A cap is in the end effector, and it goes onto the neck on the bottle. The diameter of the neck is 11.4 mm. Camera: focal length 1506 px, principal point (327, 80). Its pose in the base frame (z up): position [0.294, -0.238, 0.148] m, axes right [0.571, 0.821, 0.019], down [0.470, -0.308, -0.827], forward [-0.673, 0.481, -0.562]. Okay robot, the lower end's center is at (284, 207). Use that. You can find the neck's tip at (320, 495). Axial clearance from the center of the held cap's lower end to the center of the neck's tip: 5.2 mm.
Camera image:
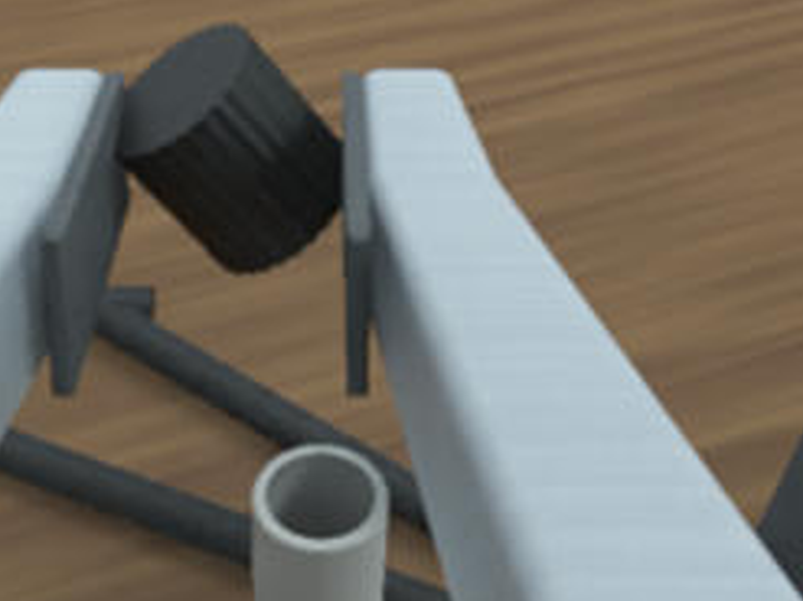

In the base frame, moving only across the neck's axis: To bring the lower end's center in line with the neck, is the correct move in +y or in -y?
-y
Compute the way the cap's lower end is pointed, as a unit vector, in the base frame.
[0.33, 0.48, -0.81]
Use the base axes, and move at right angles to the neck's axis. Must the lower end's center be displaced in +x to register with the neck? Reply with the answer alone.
Yes
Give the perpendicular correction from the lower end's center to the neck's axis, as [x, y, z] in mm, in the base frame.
[28.4, -15.1, 0.0]
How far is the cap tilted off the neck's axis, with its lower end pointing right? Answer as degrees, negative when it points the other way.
36
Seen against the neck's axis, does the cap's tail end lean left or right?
Left
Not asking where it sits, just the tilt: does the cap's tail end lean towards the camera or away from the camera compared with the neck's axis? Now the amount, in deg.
0 deg
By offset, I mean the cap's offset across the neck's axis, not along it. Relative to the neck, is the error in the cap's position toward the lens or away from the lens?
Away from the lens
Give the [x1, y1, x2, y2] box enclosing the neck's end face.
[252, 443, 387, 550]
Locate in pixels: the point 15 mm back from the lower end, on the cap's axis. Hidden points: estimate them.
(192, 107)
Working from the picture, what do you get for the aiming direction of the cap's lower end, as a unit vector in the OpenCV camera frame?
[0.57, 0.68, 0.47]
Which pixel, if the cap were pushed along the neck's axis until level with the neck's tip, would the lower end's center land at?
(284, 247)
